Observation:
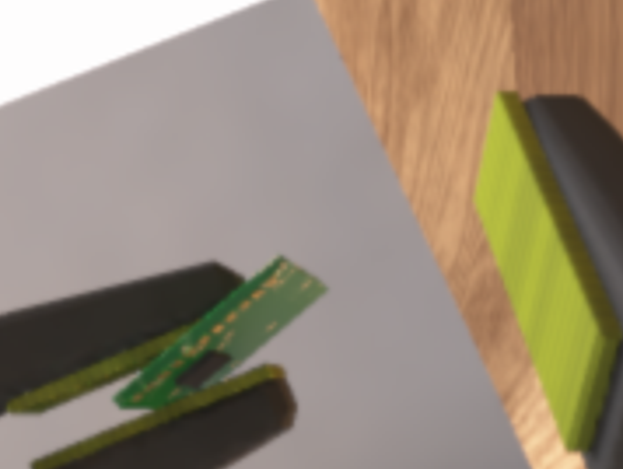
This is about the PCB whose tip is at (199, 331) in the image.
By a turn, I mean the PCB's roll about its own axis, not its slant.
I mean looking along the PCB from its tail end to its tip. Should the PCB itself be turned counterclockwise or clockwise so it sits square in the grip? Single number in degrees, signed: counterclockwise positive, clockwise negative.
17
